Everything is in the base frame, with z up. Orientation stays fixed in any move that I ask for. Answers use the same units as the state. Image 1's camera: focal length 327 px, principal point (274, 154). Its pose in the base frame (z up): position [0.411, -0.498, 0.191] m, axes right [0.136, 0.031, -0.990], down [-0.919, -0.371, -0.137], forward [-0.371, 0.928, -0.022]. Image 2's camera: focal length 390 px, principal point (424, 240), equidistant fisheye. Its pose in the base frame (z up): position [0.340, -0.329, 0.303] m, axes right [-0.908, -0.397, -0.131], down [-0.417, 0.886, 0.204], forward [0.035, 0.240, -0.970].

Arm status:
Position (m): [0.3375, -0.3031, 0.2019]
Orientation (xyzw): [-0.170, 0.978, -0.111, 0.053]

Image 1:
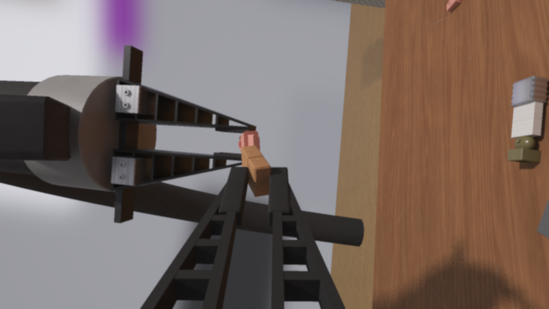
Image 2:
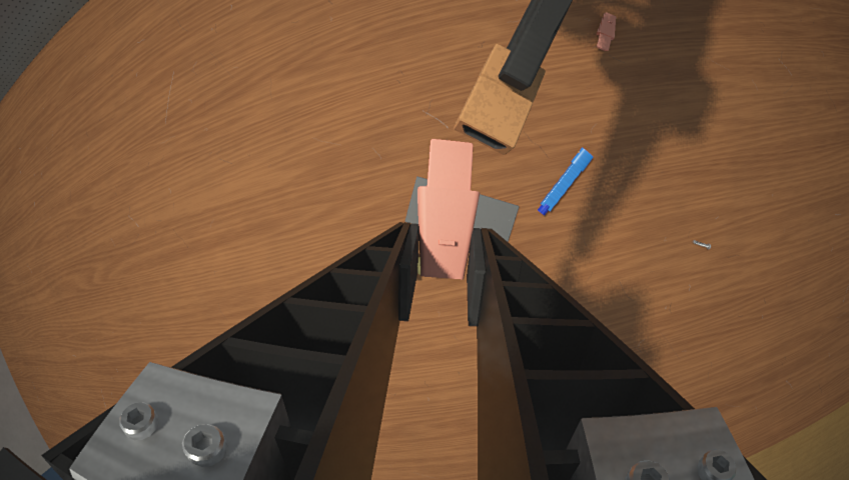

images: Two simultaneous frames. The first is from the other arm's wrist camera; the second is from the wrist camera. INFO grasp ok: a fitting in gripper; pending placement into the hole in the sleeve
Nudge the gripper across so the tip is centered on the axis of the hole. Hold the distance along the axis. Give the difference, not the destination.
[-0.0072, -0.0015, 0.0041]

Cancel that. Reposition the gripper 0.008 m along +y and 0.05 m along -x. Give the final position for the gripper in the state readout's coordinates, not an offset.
[0.2875, -0.2951, 0.2019]
